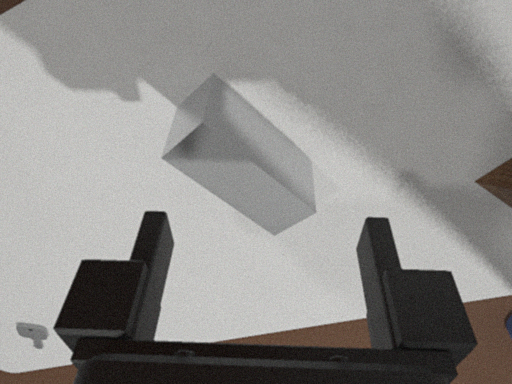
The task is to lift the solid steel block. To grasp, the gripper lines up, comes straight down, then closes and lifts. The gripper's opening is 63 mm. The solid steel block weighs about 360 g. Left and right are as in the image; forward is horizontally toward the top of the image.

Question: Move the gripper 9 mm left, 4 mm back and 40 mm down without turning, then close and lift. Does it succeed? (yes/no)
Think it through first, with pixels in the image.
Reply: Open fingertips: (169, 157) and (320, 160)
Their height above the table: 15 mm
Way in: clear.
The fingers overlap it by 17 mm from their tips.
Width at the pads: 46 mm
Once gripped, the pads press on it head-on.
Weight: about 360 g
Center of mass: (245, 159), 1 mm horizontally from the middle of where it's gripped
The pads can hold that.
Answer: yes

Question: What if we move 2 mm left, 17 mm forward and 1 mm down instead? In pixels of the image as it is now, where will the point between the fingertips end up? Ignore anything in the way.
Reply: (258, 190)

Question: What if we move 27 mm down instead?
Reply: (266, 174)

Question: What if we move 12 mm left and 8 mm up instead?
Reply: (227, 247)

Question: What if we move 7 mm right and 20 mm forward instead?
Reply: (289, 188)

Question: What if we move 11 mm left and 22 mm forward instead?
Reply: (230, 180)

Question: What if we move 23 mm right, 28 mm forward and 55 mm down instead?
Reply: (330, 71)

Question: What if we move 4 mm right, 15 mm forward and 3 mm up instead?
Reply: (280, 206)

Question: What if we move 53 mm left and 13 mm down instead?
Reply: (118, 197)
